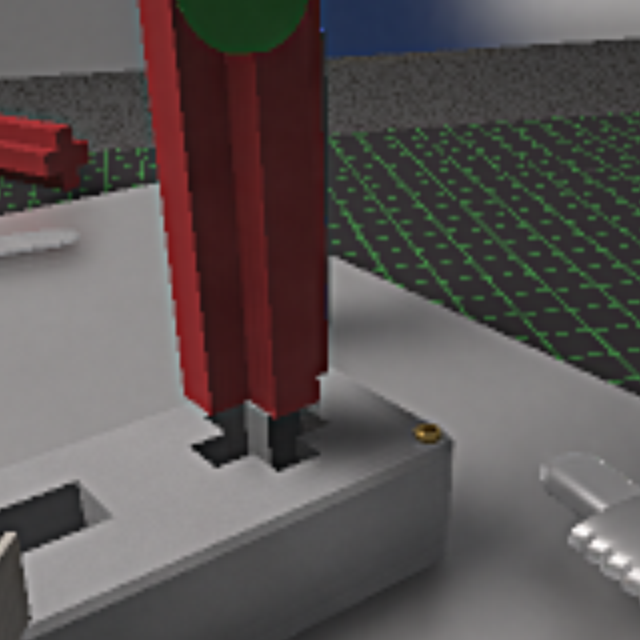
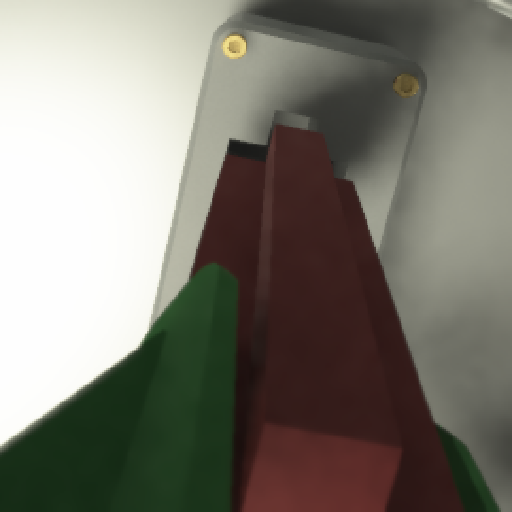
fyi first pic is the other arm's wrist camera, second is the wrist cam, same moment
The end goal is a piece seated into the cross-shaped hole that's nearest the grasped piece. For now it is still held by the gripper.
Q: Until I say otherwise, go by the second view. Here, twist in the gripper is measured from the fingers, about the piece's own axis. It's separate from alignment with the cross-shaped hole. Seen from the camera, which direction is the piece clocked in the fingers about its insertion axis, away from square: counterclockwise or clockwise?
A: counterclockwise

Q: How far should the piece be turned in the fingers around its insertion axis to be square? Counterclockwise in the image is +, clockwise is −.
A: -26°

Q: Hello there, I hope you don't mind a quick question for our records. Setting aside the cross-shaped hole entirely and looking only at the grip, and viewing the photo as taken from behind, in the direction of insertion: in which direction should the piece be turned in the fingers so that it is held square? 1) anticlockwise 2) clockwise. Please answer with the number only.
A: 2
